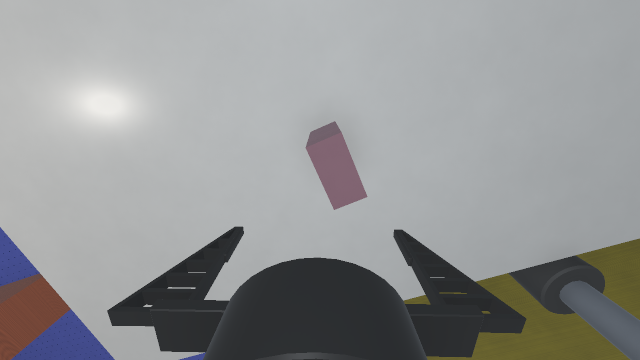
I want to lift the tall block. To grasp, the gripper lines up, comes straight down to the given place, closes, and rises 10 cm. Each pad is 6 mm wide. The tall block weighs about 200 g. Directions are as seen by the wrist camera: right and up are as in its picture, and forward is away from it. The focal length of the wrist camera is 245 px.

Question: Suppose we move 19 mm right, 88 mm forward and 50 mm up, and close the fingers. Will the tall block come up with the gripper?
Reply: Yes.

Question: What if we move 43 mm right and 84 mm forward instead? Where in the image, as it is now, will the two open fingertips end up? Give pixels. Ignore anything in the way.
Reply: [308, 214] and [410, 216]

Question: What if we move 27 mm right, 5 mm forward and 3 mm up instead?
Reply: [281, 225] and [426, 227]

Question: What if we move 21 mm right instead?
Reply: [272, 229] and [421, 232]

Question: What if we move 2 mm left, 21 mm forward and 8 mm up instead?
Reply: [249, 215] and [383, 217]

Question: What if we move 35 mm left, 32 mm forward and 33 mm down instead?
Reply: [214, 260] and [341, 262]

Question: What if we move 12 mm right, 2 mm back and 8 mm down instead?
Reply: [260, 240] and [411, 243]

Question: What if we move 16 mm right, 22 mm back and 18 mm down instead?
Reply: [258, 264] and [428, 268]

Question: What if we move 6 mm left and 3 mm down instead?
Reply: [236, 233] and [385, 236]
